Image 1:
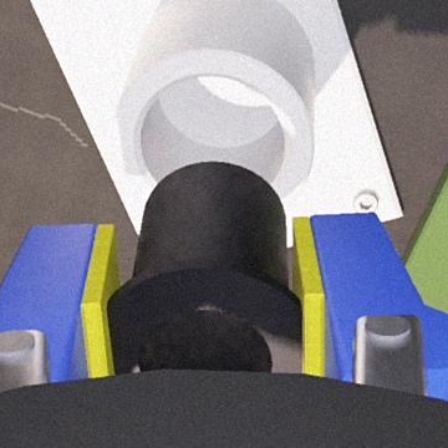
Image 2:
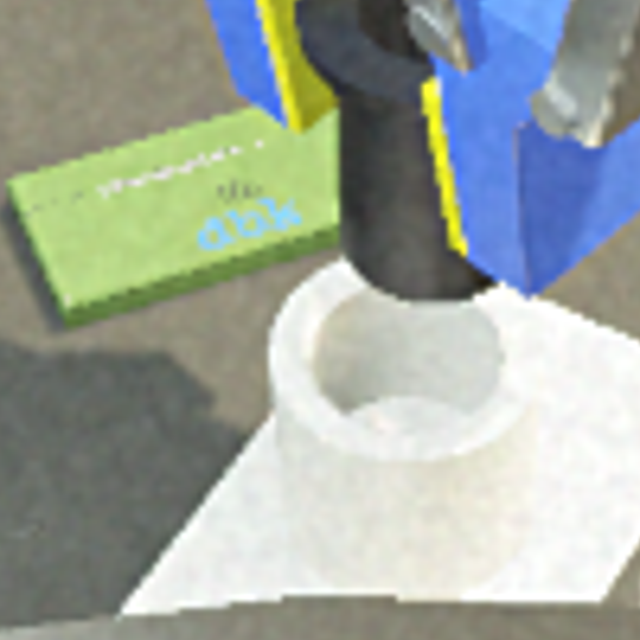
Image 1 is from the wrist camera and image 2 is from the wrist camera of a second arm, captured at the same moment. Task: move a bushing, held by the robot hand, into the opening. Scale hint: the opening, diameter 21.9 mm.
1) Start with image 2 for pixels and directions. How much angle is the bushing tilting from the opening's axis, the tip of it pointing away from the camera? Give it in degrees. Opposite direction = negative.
-3

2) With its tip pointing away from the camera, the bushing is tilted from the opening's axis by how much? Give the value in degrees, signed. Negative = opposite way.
-3

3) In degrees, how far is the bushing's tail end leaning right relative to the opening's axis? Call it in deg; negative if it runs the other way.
0

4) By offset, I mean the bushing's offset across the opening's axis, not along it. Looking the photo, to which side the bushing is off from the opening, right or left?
Right

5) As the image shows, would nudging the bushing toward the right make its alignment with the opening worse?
Yes

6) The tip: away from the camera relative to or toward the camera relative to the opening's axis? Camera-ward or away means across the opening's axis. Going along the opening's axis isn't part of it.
away

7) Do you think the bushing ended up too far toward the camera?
No
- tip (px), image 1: (214, 225)
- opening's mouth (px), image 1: (212, 148)
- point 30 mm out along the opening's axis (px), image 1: (194, 252)
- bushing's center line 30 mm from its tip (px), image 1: (205, 357)
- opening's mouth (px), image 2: (407, 349)
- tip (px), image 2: (434, 235)
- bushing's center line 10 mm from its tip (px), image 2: (435, 167)
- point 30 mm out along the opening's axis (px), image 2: (405, 161)
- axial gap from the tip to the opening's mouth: 14 mm
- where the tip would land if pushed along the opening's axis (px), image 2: (433, 319)
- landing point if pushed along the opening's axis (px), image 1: (221, 179)
